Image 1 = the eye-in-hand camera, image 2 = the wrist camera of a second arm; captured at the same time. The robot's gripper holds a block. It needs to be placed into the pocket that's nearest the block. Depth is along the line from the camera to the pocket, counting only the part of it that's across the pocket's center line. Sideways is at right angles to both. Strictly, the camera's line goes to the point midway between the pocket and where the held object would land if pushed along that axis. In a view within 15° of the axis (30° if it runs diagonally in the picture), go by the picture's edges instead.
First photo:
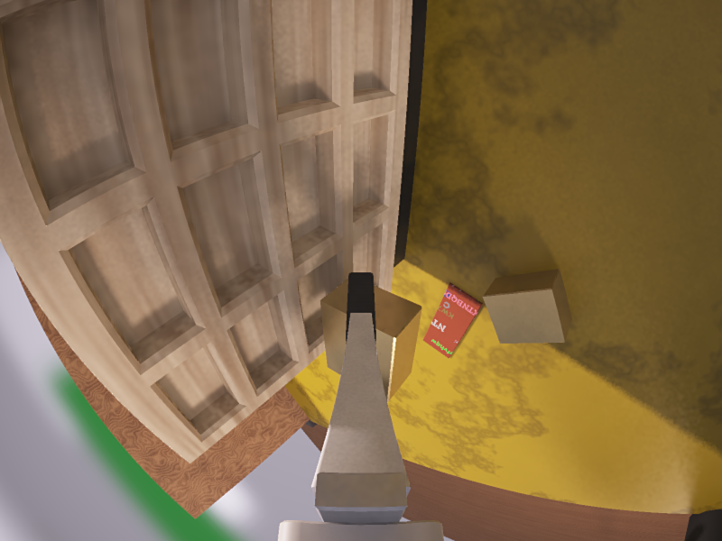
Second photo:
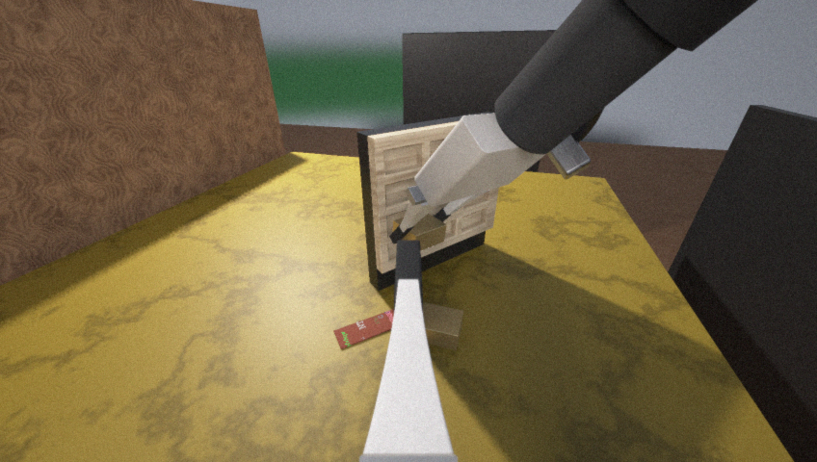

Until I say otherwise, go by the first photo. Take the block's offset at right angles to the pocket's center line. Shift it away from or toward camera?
Toward
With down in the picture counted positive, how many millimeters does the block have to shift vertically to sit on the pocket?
-4 mm
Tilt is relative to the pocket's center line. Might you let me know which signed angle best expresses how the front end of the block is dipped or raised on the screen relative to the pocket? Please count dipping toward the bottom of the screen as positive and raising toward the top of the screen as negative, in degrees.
+5°
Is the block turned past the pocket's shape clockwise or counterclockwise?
clockwise
